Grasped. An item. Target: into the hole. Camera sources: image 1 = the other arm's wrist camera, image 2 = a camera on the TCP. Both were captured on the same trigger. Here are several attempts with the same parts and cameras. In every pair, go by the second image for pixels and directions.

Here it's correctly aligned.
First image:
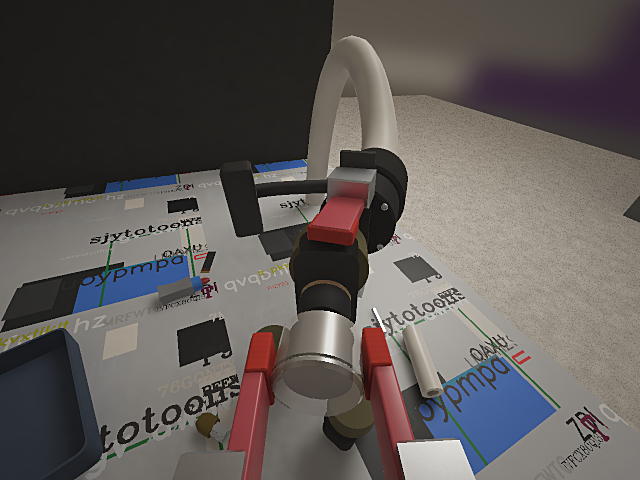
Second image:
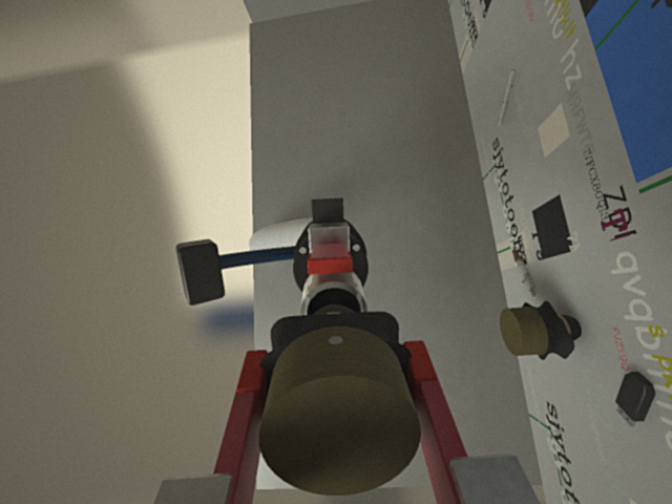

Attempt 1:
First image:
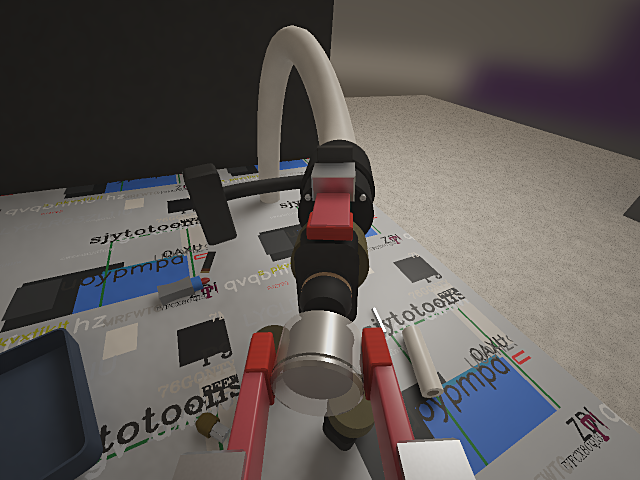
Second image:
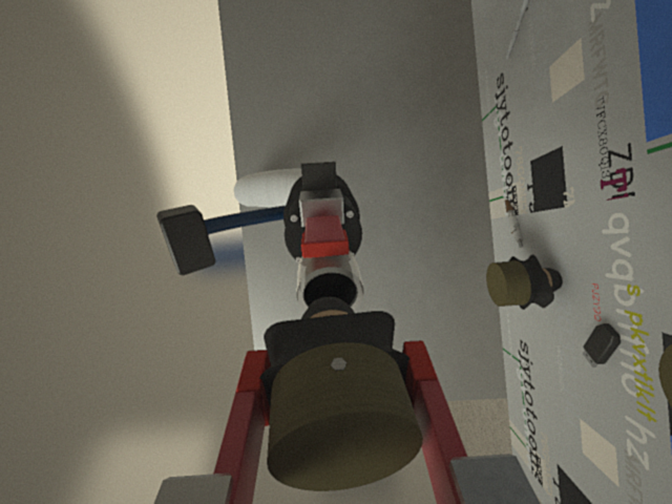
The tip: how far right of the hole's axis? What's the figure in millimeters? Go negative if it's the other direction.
-2.3
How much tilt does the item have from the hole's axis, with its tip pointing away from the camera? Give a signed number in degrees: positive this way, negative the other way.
0
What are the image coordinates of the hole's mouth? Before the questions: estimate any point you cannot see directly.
(330, 294)

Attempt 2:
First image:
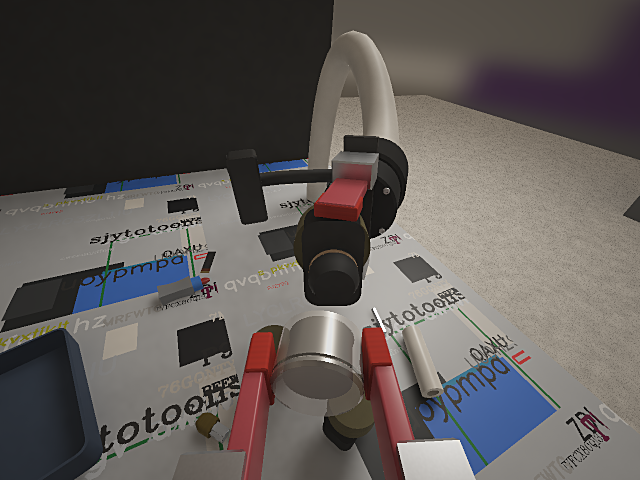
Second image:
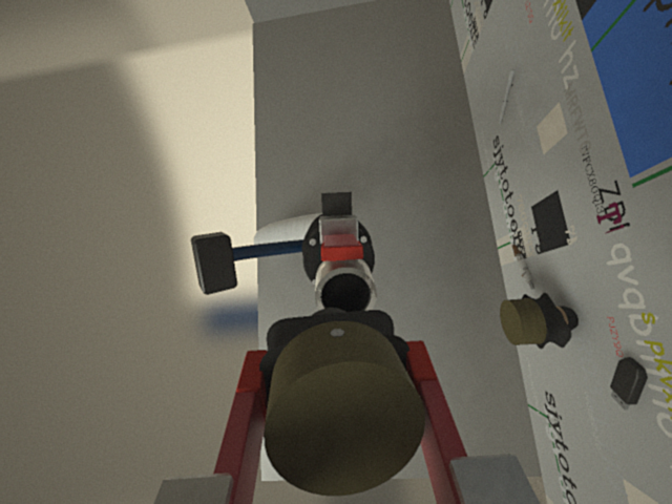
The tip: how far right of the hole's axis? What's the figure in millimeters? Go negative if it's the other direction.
-10.3
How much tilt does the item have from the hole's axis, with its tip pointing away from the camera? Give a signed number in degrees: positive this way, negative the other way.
5
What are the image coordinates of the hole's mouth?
(345, 296)
